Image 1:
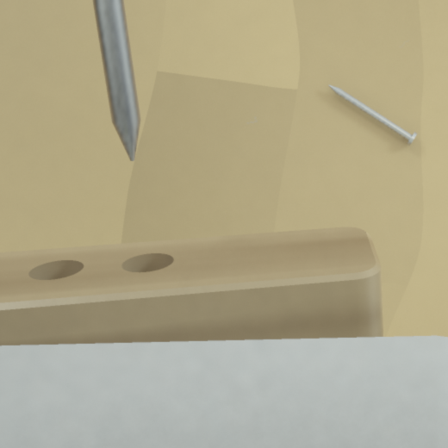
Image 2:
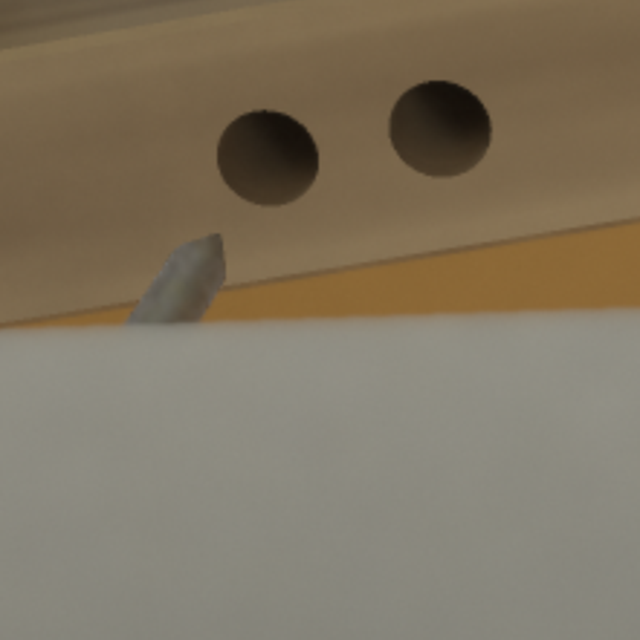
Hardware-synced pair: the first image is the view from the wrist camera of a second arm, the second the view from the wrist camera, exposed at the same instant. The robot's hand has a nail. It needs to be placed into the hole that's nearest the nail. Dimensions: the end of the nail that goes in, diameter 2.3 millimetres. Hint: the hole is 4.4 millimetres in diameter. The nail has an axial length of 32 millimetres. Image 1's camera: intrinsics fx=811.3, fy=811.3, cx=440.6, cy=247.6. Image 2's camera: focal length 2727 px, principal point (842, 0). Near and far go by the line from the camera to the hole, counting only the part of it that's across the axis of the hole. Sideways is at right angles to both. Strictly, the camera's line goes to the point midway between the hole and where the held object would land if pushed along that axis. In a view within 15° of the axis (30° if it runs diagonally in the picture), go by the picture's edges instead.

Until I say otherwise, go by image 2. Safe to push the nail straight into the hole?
Yes. It's lined up and straight, so guide it straight in.
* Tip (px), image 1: (132, 160)
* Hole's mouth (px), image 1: (147, 262)
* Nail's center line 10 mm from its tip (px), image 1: (113, 37)
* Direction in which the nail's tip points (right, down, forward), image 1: [0.01, 0.93, 0.37]
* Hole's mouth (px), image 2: (267, 158)
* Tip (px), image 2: (217, 237)
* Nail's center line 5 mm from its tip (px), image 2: (186, 285)
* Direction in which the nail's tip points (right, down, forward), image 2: [0.01, -0.28, 0.96]
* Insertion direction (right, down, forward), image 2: [0.01, -0.28, 0.96]
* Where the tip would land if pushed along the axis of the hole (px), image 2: (267, 158)
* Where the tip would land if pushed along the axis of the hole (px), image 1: (147, 262)
